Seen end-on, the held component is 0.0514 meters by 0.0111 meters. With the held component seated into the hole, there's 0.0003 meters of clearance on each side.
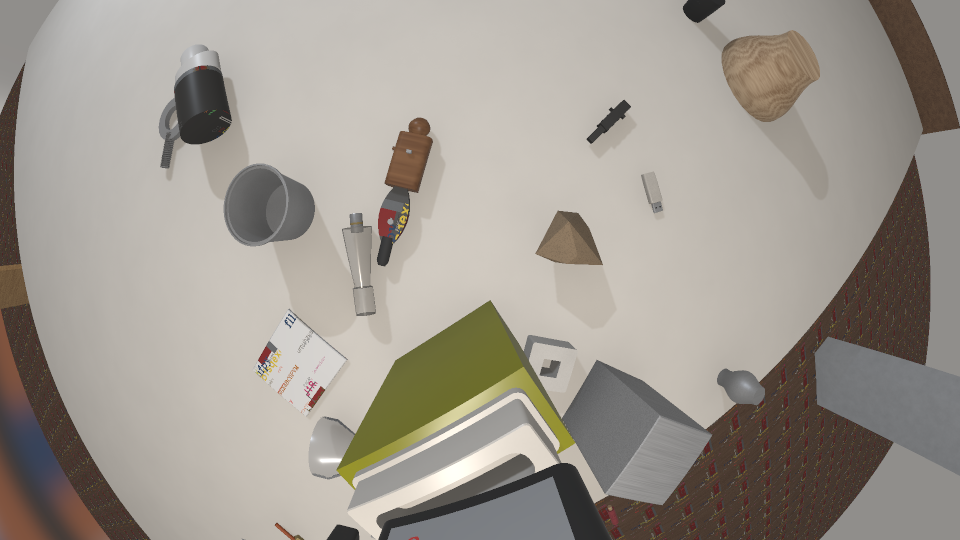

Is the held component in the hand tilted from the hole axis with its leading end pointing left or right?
right
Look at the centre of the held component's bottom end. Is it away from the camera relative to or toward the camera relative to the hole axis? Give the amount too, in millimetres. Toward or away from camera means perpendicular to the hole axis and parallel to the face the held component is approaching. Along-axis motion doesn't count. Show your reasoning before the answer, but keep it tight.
Leading end at (478, 511), hole at (451, 501)
Gap along the axis ≈ 12.9 mm
Pushed straight in, it lands at (476, 479)
Its miss has a component of 21.9 px toward the camera
Scale that way ≈ 2.55 px/mm
Offset = 21.9 / 2.55 = 8.6 mm
Answer: toward, 8.6 mm
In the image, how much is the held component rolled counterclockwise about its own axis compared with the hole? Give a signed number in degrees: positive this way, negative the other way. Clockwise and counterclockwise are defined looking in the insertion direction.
-8
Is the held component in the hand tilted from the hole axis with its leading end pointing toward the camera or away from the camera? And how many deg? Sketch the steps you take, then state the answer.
If it were straight, the held component would be seen about 45° from end-on
It's seen about 40° from end-on
Its back end leans 45 - 40 = 5° toward the camera, so its leading end points away from the camera
Answer: away, 5°
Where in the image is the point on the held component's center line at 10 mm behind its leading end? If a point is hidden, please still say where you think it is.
(478, 537)
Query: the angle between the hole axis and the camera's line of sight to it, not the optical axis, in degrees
43°
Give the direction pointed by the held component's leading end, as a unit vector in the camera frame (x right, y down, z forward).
[0.00, 0.00, 1.00]
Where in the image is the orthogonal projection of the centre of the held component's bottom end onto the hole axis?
(450, 533)
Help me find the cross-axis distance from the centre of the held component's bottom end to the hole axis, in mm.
11.1 mm
